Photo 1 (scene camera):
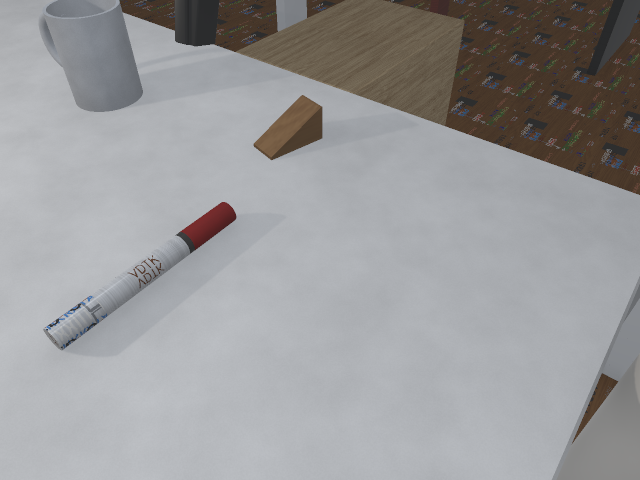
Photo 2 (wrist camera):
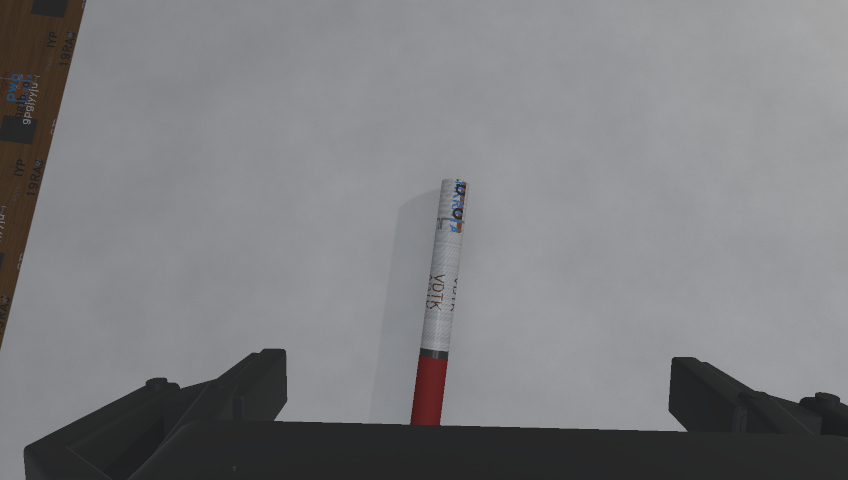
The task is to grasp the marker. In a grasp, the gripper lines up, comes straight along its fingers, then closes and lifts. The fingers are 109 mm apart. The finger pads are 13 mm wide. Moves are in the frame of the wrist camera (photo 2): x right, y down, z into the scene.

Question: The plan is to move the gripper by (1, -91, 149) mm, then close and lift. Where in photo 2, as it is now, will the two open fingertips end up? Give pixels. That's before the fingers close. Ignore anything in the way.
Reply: (355, 149) and (549, 150)

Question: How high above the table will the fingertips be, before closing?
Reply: 20 mm

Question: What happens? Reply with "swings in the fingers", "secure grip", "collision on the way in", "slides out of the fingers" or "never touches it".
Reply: never touches it

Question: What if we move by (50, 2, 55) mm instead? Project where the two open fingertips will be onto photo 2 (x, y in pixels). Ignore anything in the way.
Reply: (450, 346) and (734, 352)

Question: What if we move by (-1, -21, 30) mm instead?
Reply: (307, 292) and (627, 297)

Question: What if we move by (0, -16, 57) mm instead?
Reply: (324, 300) and (603, 305)

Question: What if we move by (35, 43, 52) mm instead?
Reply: (410, 452) and (698, 460)

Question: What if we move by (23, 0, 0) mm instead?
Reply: (366, 375) and (750, 384)

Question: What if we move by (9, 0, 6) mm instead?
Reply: (323, 371) and (692, 379)

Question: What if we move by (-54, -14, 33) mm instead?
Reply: (156, 310) and (467, 316)
